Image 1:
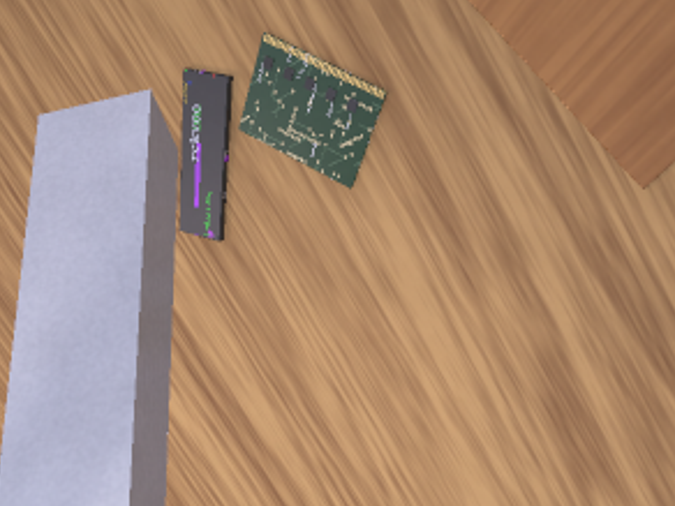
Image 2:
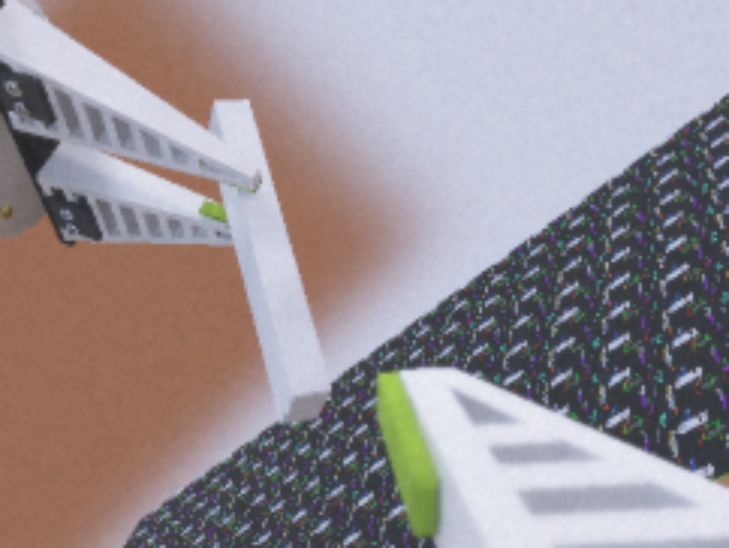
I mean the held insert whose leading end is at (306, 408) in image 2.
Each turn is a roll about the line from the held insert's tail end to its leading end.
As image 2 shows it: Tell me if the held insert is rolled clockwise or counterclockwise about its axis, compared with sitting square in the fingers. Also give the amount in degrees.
15° clockwise
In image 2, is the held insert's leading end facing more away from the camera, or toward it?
Toward
